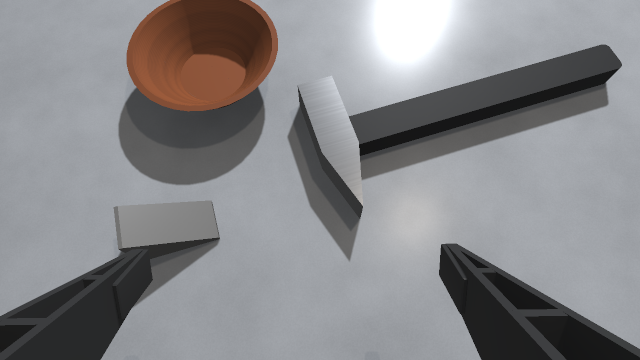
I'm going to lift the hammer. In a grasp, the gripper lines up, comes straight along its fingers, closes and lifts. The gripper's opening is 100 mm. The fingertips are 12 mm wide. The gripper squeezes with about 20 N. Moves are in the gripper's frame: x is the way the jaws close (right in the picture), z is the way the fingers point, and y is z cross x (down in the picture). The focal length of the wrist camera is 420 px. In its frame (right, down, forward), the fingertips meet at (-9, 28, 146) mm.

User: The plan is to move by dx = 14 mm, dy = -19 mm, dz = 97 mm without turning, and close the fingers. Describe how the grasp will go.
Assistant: It's held firmly, and lifts cleanly.

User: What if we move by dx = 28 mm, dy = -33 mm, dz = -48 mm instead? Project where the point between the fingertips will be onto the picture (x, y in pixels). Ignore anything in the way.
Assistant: (408, 224)

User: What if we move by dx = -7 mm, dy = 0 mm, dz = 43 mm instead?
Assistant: (284, 216)

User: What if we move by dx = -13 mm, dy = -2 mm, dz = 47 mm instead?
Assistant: (272, 209)

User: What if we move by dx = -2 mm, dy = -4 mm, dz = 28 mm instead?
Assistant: (294, 221)

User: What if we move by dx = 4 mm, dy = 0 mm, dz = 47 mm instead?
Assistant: (309, 212)

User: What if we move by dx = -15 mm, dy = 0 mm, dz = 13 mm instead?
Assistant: (256, 246)

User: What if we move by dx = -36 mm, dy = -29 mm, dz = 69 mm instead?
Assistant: (225, 142)

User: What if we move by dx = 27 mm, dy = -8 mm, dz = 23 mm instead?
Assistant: (365, 213)
